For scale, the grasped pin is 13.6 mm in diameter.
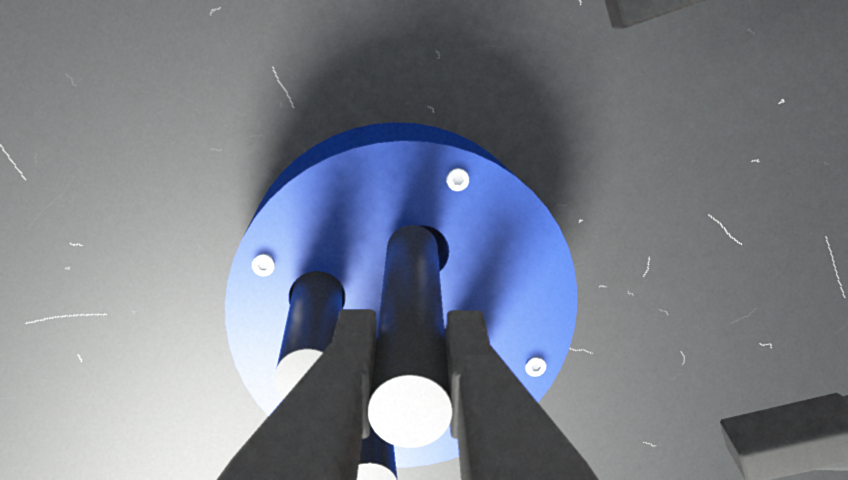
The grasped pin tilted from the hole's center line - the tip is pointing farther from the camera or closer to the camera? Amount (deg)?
1° closer
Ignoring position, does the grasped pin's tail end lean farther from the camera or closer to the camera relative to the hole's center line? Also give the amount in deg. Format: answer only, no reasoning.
1° farther
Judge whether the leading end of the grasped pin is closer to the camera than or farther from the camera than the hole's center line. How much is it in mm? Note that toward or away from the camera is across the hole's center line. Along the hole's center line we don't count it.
1.9 mm closer
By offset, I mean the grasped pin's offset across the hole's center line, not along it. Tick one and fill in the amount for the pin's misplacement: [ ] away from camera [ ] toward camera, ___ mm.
Toward camera, 1.9 mm
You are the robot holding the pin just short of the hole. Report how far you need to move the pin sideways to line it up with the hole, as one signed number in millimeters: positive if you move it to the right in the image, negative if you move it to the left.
+2.0 mm
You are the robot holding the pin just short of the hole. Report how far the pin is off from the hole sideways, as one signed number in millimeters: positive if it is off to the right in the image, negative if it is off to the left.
-2.0 mm
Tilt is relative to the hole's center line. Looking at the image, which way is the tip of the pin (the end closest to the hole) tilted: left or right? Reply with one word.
right
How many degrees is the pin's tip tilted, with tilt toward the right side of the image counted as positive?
6°
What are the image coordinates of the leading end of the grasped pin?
(412, 249)
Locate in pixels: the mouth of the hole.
(420, 252)
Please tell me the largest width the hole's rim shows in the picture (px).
57
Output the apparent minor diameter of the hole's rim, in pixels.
54
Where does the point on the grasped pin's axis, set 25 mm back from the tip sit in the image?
(411, 287)
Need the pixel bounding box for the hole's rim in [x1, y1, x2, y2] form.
[392, 225, 449, 279]
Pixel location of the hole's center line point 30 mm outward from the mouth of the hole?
(433, 294)
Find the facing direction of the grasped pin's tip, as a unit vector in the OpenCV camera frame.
[0.00, -0.33, 0.94]
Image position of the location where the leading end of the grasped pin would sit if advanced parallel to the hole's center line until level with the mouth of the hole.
(411, 248)
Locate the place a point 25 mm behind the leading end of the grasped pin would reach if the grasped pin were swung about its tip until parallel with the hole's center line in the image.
(421, 282)
